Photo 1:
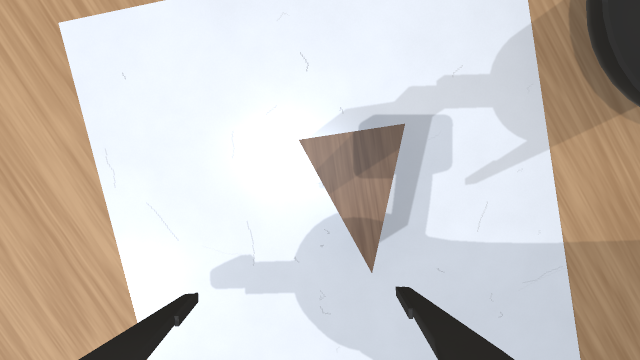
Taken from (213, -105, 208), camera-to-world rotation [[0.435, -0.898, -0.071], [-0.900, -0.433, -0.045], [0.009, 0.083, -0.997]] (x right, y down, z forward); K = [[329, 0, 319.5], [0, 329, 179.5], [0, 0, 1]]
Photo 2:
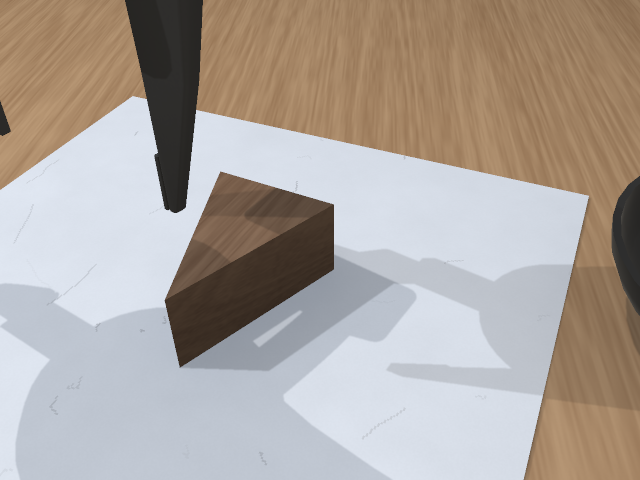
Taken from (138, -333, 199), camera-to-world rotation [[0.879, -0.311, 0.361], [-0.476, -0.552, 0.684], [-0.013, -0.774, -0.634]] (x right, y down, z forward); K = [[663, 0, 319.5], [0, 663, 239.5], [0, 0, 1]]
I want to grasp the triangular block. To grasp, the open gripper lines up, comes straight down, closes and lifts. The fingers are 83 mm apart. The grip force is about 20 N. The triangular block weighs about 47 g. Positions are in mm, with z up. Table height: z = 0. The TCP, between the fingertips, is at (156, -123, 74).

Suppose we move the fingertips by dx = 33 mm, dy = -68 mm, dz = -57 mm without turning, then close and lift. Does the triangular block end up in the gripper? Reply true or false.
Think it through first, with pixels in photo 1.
Open fingertips: (360, 254) and (499, 250)
Their height above the table: 18 mm
Way in: clear.
The fingers overlap it by 19 mm from their tips.
They only catch its edge, so the first finger pushes it aside.
Answer: false

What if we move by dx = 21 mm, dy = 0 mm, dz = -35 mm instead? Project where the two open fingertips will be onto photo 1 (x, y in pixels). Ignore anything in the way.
(239, 232) and (397, 228)

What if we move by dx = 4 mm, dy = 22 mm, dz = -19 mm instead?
(173, 252) and (348, 247)
